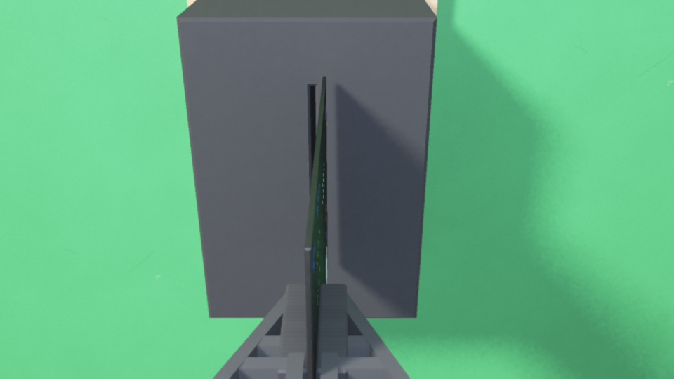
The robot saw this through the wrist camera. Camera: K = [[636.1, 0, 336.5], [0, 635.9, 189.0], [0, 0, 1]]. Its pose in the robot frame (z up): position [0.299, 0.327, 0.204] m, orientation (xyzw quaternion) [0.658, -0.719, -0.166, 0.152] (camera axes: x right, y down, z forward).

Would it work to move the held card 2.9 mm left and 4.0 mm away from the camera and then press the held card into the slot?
Yes. It's already straight, so go ahead.
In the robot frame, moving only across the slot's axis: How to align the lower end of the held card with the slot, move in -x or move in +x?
-x
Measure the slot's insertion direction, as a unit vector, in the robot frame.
[0.00, 0.00, -1.00]
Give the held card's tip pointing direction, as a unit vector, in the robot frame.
[-0.02, -0.01, -1.00]
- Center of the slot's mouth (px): (314, 182)
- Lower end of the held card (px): (325, 174)
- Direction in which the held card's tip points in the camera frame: [0.01, -0.42, 0.91]
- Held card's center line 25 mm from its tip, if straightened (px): (323, 218)
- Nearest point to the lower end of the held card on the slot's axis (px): (313, 186)
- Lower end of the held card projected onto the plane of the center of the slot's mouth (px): (325, 169)
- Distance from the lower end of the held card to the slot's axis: 4.9 mm
